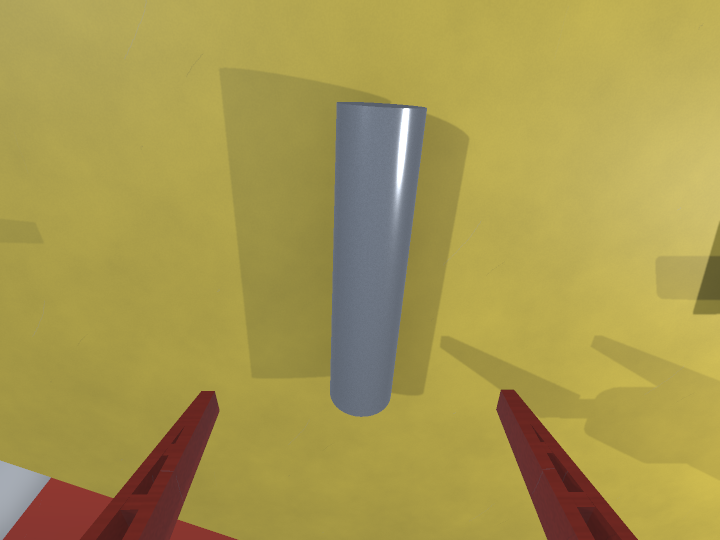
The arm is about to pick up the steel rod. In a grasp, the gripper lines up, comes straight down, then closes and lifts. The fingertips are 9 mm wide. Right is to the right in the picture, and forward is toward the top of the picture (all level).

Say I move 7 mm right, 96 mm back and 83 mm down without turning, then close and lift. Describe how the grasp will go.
The fingers miss it, and close on air.

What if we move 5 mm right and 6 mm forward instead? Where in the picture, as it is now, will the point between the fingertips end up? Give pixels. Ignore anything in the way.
[373, 385]
